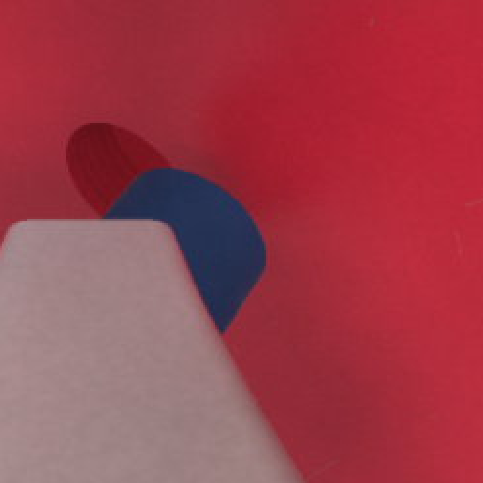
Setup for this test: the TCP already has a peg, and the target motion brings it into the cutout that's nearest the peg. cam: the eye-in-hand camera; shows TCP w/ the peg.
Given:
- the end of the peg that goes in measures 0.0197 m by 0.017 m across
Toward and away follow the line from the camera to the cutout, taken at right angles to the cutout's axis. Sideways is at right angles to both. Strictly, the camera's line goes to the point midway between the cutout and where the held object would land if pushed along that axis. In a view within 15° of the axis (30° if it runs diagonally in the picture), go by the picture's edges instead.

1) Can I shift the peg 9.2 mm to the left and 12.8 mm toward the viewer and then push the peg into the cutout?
Not yet. That move goes the wrong way. Swing the peg's tail end 3 deg to the left, pivoting on its tip. Roll it 3 deg clockwise, as seen from its tail end. Shift the peg 9.2 mm to the left and 12.8 mm away from the viewer. Then slide it straight in.
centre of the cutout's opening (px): (126, 185)
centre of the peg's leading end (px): (197, 227)
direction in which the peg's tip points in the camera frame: [0.54, -0.68, 0.50]
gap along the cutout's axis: 7.1 mm
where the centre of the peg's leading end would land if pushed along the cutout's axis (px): (230, 188)
